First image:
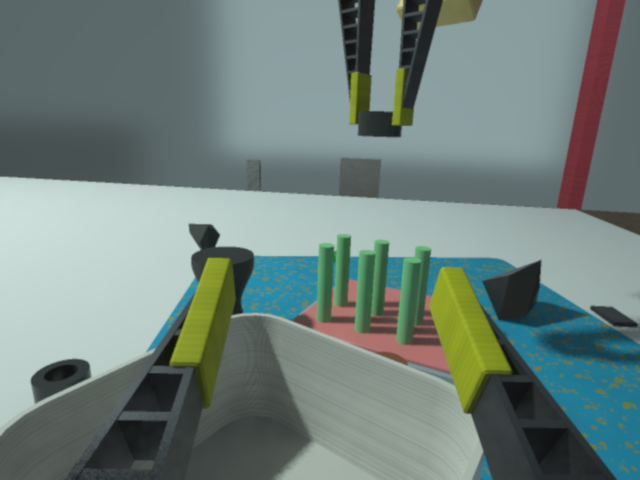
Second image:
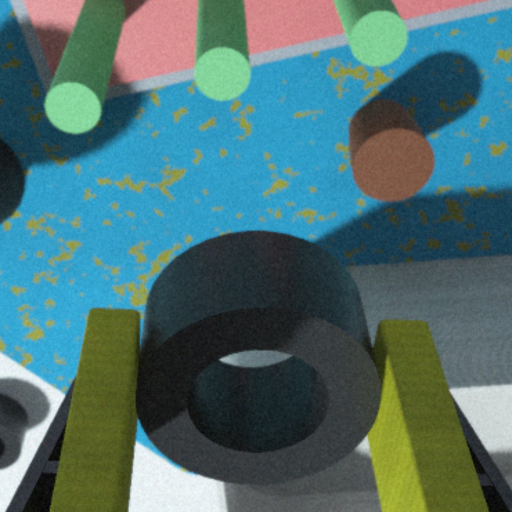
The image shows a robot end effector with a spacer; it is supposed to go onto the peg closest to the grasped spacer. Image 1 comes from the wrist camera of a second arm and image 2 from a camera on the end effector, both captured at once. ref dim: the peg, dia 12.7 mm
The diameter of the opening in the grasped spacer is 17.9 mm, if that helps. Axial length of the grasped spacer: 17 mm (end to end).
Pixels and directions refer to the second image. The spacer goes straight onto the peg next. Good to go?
No. Shift the spacer 4 mm left. Then slide it straight on.
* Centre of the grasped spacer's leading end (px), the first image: [379, 136]
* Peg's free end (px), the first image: [367, 252]
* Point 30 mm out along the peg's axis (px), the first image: [369, 214]
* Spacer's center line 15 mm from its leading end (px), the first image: [380, 114]
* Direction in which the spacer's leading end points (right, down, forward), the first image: [-0.03, 0.96, 0.27]
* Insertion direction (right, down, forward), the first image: [-0.03, 0.96, 0.27]
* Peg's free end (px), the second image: [222, 74]
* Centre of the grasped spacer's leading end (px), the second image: [253, 320]
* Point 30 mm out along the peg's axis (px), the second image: [223, 134]
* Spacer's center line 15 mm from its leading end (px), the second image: [257, 395]
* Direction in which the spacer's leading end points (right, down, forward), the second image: [-0.02, -0.58, 0.82]
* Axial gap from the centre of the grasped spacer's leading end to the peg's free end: 87 mm
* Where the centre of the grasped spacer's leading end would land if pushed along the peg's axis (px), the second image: [238, 76]
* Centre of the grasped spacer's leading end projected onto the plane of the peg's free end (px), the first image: [371, 253]
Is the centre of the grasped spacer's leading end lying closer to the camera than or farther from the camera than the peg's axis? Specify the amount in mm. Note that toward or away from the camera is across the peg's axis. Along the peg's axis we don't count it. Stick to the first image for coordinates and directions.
Closer, 2 mm
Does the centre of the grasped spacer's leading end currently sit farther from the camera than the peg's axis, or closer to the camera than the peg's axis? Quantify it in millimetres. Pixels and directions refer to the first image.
Closer, 2 mm
